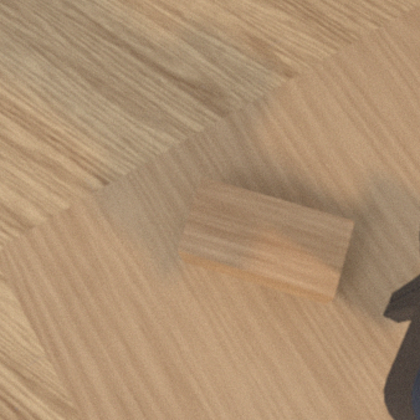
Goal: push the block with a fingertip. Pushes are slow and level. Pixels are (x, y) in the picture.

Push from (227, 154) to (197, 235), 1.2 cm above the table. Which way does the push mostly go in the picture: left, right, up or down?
down

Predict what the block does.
It slides, and turns counterclockwise by about 35° (seen from above).
